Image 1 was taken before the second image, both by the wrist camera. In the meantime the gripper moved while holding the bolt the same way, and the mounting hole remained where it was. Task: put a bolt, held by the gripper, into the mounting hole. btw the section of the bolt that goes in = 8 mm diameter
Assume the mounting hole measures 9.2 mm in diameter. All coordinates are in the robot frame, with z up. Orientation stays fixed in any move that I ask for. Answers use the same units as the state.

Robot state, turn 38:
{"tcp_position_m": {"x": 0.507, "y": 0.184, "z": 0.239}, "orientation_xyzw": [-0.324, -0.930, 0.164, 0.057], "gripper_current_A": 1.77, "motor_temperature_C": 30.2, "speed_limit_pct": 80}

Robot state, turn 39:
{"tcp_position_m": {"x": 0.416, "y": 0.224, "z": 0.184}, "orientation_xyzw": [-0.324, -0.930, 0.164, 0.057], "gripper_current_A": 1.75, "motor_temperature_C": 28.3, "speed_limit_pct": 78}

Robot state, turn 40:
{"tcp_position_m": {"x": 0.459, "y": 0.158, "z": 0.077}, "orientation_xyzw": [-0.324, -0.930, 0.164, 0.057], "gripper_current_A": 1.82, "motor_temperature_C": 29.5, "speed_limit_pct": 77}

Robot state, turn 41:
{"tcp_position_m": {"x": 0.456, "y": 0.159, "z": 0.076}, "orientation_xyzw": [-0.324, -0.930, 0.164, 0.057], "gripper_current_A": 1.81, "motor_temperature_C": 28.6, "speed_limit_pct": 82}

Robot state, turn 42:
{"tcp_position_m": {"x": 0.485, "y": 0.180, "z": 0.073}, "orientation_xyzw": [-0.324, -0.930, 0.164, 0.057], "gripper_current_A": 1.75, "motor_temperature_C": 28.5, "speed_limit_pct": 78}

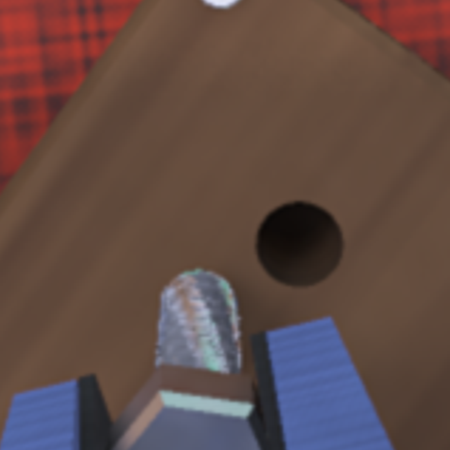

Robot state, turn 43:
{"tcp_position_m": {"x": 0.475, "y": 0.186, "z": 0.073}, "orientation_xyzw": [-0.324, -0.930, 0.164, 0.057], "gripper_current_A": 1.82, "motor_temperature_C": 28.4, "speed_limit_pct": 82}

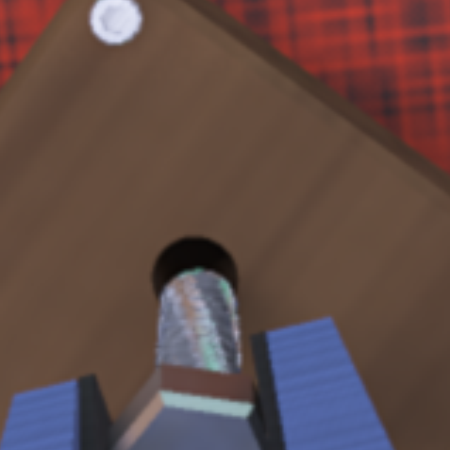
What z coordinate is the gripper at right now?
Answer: 0.073
